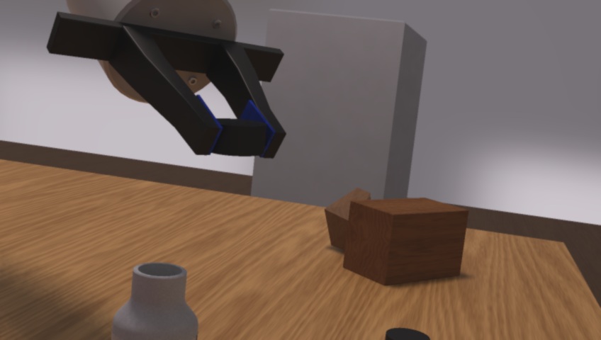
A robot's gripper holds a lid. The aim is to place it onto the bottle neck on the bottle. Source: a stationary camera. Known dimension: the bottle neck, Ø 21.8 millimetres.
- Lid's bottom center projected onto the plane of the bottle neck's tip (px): [224, 260]
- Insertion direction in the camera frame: [-0.10, 0.98, 0.14]
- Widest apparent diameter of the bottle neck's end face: 52 px
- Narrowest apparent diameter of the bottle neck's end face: 15 px
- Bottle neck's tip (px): [160, 269]
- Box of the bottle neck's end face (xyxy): [134, 262, 186, 277]
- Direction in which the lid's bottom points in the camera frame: [-0.07, 0.98, 0.18]
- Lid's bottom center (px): [234, 151]
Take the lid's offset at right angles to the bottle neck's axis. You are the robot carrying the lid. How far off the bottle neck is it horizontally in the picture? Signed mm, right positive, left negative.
+26.5 mm
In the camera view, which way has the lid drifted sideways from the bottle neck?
To the right
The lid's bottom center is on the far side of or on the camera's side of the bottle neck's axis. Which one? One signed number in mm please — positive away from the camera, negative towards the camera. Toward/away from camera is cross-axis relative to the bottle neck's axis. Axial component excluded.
20.7
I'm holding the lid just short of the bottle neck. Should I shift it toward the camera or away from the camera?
I should shift it toward the camera.
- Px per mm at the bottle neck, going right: 2.5
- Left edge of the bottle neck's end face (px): [134, 267]
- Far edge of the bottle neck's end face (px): [161, 262]
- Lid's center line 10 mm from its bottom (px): [236, 128]
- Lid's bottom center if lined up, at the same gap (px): [169, 152]
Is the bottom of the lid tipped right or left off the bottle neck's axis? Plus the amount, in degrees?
Right, 2 degrees
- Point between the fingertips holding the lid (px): [242, 143]
